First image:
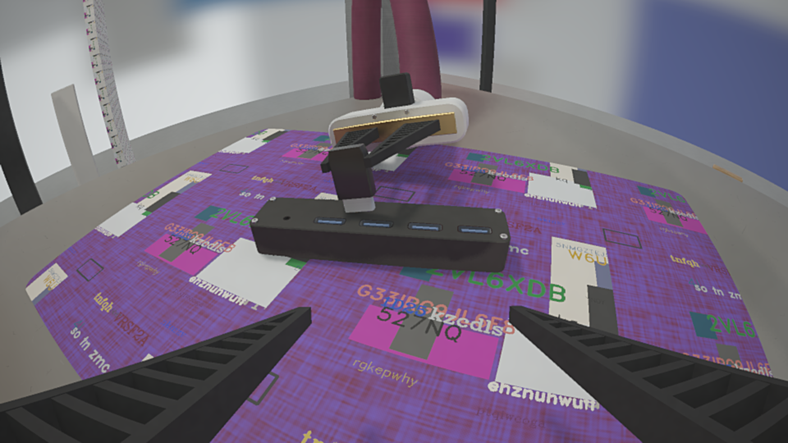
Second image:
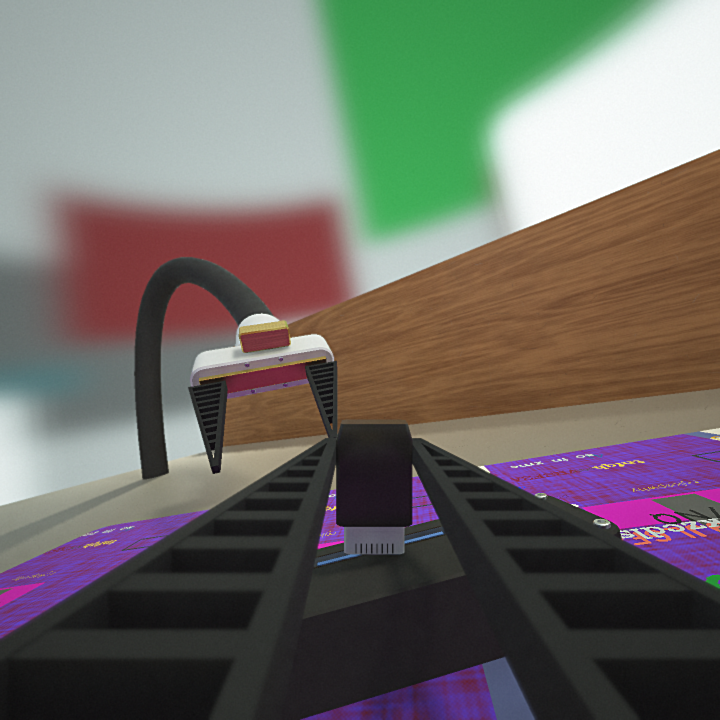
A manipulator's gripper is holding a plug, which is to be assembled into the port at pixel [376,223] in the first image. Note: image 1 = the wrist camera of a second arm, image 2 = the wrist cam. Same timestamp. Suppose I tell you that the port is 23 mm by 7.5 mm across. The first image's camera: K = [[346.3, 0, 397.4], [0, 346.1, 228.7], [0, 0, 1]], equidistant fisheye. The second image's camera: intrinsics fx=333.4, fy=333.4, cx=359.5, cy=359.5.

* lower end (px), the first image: (360, 209)
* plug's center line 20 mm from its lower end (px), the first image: (354, 184)
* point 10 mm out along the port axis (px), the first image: (375, 211)
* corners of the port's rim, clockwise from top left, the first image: (361, 219), (393, 221), (391, 227), (359, 225)
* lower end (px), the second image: (373, 549)
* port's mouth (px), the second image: (339, 556)
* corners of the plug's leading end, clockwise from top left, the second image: (344, 544), (402, 544), (405, 554), (343, 554)
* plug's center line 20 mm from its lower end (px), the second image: (373, 496)
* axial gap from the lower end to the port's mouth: 4.1 mm
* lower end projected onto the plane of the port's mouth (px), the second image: (376, 560)
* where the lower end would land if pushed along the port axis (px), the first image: (360, 214)

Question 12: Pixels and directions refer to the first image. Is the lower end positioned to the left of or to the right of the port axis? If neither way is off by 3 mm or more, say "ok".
left

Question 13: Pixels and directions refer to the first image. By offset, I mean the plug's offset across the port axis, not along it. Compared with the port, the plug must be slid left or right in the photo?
Right

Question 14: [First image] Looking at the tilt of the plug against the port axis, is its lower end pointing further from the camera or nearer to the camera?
nearer

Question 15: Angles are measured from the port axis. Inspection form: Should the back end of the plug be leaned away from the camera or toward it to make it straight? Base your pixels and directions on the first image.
The back end should be leaned 9° toward the camera.

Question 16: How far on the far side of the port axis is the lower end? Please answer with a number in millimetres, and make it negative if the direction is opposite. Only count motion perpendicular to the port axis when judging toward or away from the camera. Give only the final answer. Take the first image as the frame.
13.6

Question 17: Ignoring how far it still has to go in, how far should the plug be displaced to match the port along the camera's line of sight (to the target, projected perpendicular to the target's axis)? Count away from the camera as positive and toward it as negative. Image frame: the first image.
-13.6 mm

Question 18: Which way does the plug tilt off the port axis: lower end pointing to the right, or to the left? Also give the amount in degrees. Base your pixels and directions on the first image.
8° right

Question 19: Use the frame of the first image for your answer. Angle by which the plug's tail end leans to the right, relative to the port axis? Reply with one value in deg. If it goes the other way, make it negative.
-8

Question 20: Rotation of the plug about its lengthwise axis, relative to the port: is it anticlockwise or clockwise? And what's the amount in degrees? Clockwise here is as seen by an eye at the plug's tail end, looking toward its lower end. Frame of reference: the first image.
6° clockwise

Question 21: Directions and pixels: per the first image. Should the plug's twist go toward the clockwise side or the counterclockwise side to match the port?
counterclockwise

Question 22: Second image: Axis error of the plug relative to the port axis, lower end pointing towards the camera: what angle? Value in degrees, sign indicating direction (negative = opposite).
-7

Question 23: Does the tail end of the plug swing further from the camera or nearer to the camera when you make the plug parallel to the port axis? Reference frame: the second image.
further
